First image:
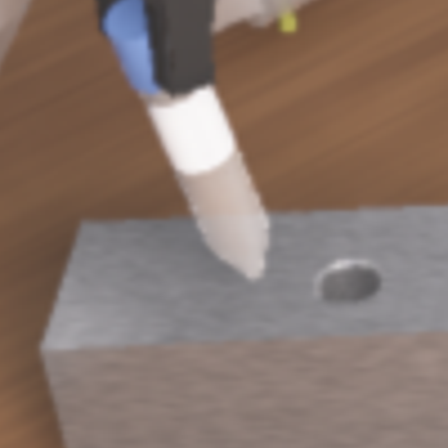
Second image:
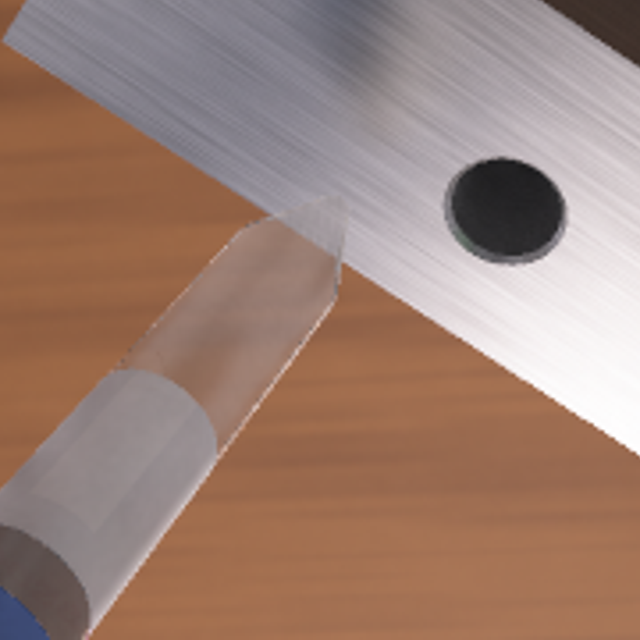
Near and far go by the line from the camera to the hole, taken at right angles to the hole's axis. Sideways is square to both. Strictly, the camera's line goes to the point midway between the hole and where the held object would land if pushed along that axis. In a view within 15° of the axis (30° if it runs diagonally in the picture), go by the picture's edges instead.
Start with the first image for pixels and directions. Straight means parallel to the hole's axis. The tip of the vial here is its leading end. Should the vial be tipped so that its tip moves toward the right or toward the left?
Its tip should move toward the left.

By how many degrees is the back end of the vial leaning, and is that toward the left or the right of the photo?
8.6°, toward the left.

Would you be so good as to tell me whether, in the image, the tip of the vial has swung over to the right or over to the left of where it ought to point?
It has swung 8.6° over to the right.

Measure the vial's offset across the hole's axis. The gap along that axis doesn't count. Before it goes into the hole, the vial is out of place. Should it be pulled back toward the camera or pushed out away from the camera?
Pushed out

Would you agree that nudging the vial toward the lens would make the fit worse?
Yes

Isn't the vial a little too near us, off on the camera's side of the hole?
Yes

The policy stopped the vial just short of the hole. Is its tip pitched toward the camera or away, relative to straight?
Its tip is pitched away from the camera.

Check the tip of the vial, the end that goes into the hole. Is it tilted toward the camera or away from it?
Away from it

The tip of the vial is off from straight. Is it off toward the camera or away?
away

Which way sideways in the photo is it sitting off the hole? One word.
left
